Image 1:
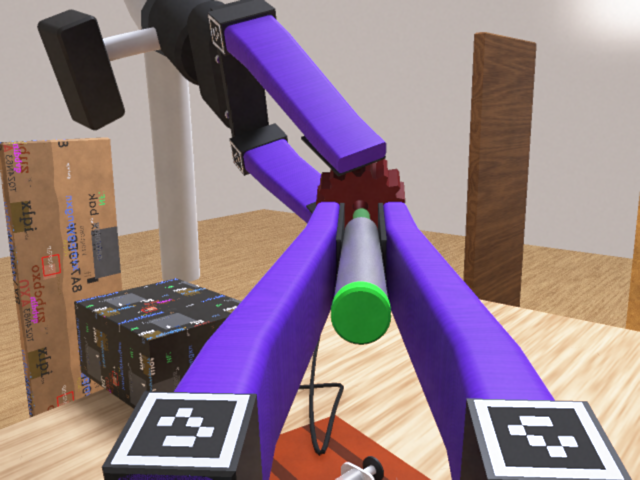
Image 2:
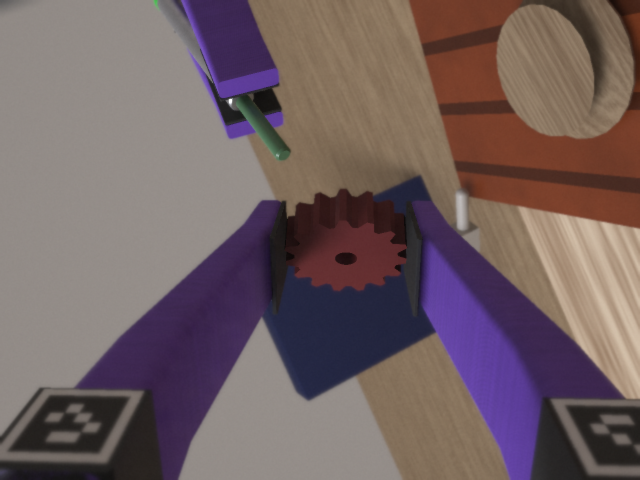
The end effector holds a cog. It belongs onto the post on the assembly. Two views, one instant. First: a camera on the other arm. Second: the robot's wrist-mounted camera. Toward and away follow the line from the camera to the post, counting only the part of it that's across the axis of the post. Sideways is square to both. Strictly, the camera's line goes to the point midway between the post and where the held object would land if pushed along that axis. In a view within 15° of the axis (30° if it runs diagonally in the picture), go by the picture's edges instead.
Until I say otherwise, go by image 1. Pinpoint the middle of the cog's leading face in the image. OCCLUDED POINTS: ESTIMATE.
[360, 206]

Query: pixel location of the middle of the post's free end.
[361, 216]

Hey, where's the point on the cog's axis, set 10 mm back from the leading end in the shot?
[360, 191]

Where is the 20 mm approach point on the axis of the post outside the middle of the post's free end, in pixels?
[361, 208]

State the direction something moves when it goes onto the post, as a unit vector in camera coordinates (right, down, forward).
[-0.07, 0.19, -0.98]

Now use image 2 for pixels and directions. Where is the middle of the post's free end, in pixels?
[284, 155]

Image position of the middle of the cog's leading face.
[346, 227]

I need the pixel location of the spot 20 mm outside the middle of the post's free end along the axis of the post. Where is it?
[312, 192]

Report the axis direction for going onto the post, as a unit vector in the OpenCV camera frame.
[-0.50, -0.69, 0.53]

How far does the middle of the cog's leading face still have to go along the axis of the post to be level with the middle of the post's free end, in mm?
38.5 mm

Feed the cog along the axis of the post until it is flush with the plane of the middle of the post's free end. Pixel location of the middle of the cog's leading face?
[288, 153]

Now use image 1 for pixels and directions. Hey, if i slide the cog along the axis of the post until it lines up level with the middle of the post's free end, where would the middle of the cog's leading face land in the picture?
[360, 221]

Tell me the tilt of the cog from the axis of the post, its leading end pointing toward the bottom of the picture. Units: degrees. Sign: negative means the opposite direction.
32

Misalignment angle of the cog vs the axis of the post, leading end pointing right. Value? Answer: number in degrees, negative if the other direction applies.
0

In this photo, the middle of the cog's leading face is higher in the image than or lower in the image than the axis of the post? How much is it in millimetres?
1.8 mm lower

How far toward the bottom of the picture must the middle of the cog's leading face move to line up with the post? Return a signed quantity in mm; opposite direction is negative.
-1.8

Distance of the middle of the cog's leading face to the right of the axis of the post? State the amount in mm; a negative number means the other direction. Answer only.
-0.3

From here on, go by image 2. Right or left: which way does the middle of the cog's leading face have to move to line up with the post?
Left

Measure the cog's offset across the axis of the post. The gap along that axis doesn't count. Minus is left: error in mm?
1.8 mm
